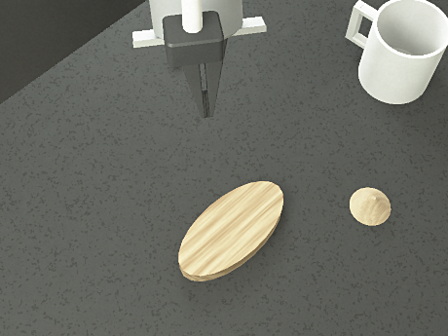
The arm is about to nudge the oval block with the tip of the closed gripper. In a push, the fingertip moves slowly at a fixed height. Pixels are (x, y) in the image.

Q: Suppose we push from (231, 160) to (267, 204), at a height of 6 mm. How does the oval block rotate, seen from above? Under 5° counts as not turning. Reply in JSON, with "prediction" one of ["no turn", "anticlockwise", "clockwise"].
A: {"prediction": "clockwise"}

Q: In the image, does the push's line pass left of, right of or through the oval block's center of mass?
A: Right of it

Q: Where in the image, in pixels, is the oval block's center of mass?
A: (231, 230)
